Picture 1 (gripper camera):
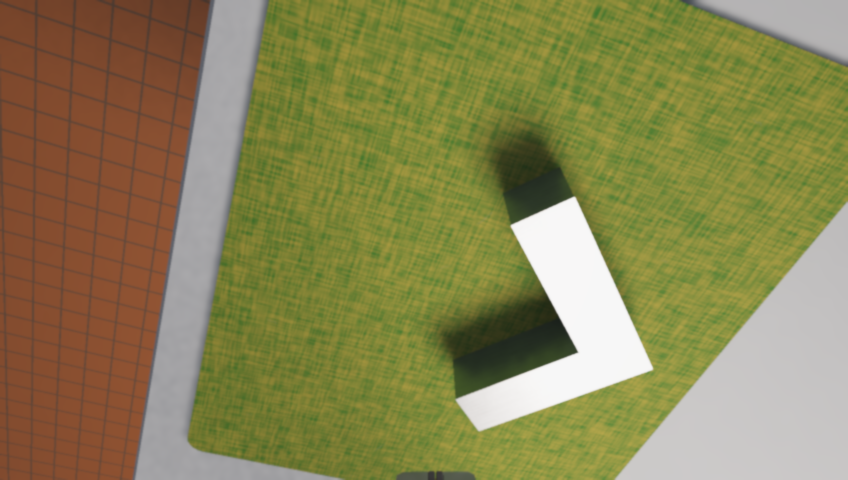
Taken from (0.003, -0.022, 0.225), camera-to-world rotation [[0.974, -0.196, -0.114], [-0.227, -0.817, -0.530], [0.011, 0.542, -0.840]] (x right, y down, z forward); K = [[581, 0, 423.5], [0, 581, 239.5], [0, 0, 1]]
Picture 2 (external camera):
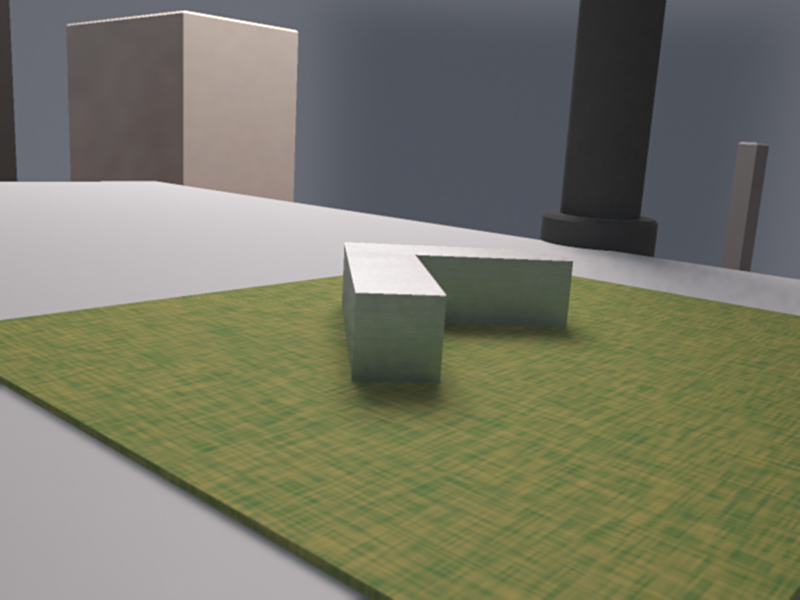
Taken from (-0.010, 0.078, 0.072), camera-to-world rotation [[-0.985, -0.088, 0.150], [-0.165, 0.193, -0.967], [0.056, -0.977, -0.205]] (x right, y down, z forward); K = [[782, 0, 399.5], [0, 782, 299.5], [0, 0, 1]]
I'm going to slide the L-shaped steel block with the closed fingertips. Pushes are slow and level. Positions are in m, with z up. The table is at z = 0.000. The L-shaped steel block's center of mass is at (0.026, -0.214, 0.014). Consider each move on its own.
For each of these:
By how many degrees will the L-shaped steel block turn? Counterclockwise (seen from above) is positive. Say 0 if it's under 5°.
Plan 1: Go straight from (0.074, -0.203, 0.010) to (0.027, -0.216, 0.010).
0
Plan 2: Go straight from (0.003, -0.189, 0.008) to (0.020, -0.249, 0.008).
7
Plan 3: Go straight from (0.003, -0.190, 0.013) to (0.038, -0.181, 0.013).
-22
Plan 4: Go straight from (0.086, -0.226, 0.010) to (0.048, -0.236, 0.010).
-18
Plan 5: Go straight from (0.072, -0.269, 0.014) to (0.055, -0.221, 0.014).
19
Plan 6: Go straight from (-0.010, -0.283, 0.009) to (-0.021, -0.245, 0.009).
-17
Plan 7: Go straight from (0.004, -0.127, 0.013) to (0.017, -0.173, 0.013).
0
